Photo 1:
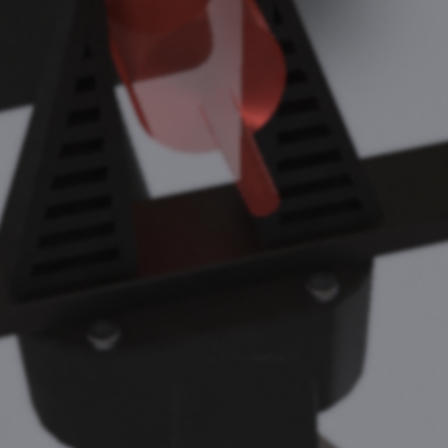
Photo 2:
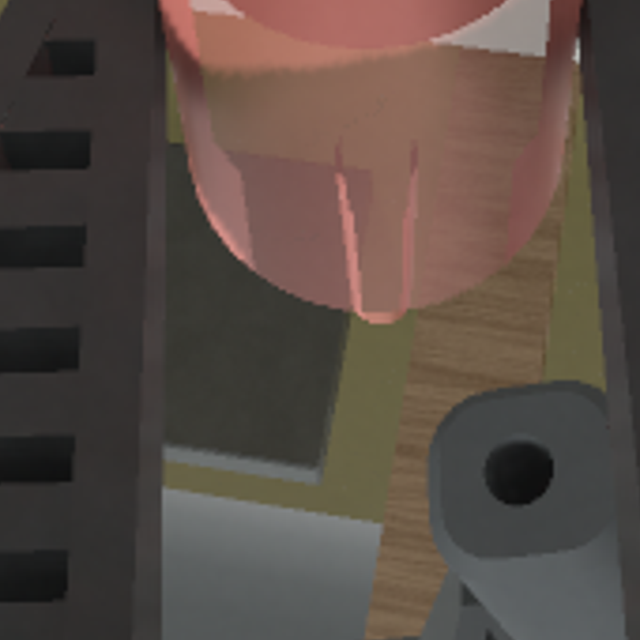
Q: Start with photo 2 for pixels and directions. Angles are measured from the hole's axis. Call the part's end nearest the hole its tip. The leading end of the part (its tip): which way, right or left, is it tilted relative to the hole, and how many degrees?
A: Left, 16.0°
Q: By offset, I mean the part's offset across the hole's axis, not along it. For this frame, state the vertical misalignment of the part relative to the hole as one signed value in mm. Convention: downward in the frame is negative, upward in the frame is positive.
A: +2 mm
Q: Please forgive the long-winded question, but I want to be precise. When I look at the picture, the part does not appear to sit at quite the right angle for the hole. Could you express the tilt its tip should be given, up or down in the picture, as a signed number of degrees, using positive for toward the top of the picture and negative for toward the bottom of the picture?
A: -1.9°
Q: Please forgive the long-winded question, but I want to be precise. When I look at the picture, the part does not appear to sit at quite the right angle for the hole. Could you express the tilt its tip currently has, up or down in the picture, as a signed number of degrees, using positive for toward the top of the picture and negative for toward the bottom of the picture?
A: +1.9°
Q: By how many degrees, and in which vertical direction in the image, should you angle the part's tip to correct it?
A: 1.9° down
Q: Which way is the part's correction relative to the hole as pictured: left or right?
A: Right
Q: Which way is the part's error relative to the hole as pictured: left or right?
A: Left
